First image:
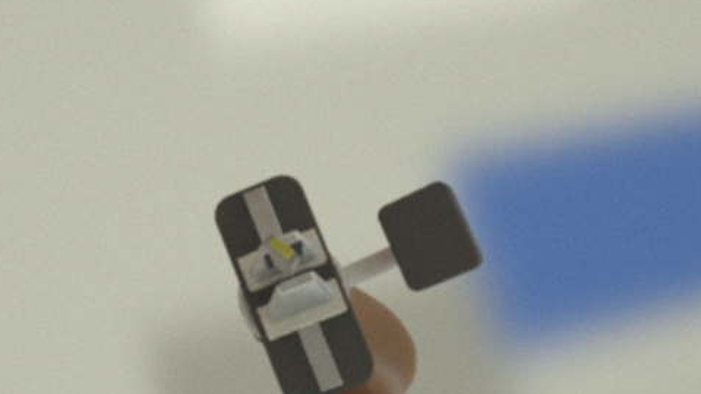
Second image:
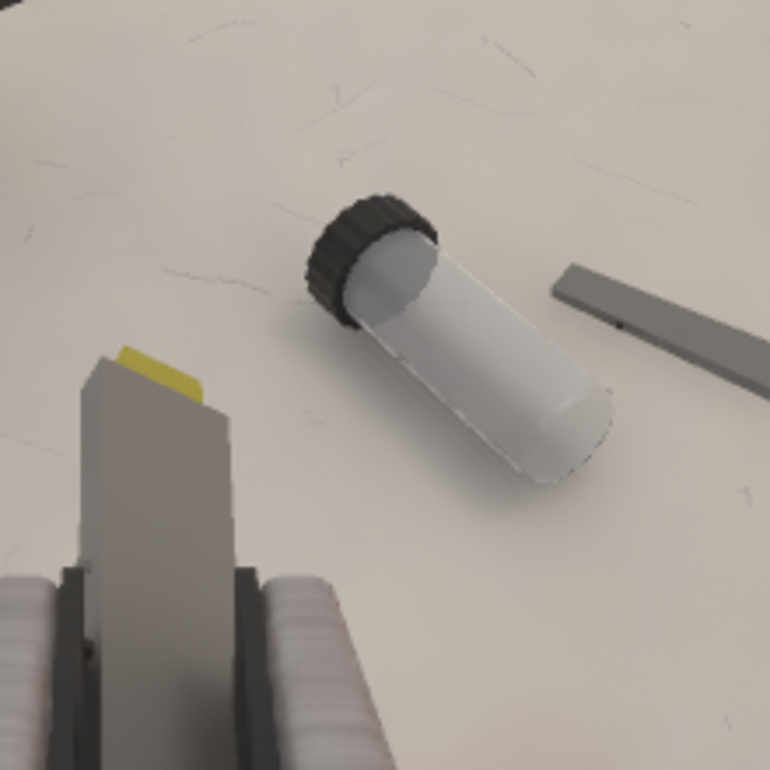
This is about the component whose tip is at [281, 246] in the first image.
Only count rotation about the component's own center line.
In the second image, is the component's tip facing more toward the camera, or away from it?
Away
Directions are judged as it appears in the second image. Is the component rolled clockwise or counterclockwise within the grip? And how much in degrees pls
Clockwise, 29°
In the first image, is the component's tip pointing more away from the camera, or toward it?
Toward
